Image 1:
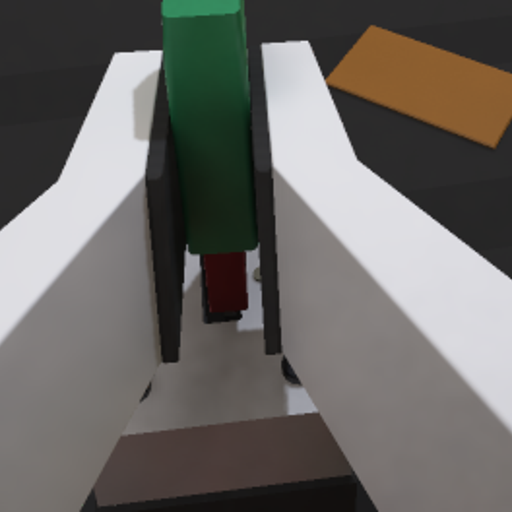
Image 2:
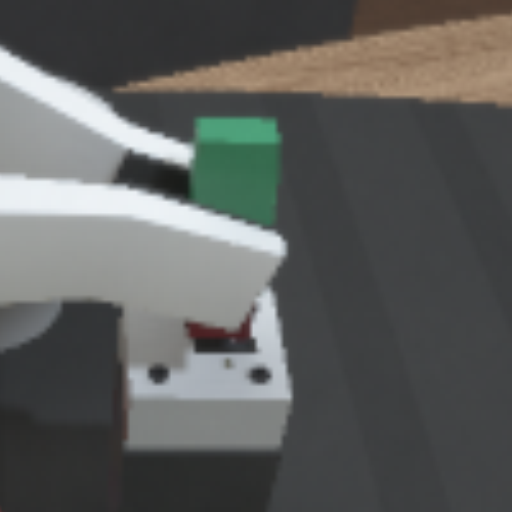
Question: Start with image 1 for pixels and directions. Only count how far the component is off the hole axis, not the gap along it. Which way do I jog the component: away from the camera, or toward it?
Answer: away
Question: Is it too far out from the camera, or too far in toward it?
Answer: Too far in toward the camera, 2.2 mm.
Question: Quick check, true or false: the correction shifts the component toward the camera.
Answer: False
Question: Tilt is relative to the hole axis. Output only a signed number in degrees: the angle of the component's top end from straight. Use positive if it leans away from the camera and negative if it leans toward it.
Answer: -2
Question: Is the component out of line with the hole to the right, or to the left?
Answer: right
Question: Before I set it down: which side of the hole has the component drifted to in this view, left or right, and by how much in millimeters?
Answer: Right, 1.1 millimeters
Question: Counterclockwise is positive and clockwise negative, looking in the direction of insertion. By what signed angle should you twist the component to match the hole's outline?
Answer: +2°
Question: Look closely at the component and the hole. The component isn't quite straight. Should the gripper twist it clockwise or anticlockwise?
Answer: anticlockwise
